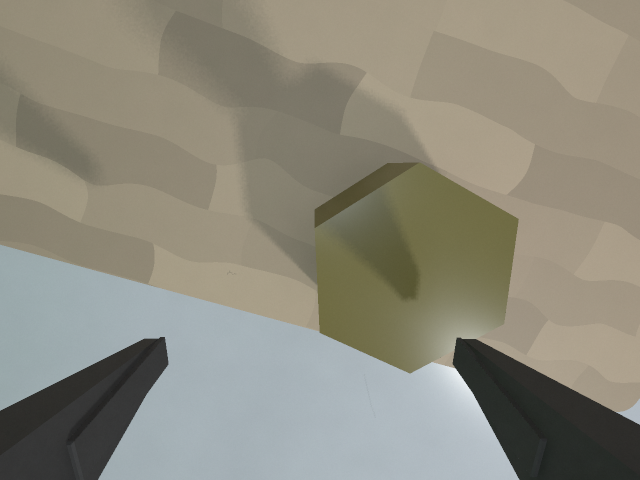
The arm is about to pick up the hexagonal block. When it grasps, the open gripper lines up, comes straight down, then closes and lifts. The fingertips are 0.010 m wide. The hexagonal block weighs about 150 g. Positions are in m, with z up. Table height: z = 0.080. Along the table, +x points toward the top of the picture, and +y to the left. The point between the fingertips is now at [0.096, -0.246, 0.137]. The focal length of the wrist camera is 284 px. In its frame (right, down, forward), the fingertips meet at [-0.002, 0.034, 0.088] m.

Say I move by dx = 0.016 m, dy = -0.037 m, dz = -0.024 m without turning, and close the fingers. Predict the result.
It's held firmly, and lifts cleanly.

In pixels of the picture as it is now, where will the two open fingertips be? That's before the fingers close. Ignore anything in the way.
[292, 271] and [525, 273]

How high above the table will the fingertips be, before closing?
0.033 m
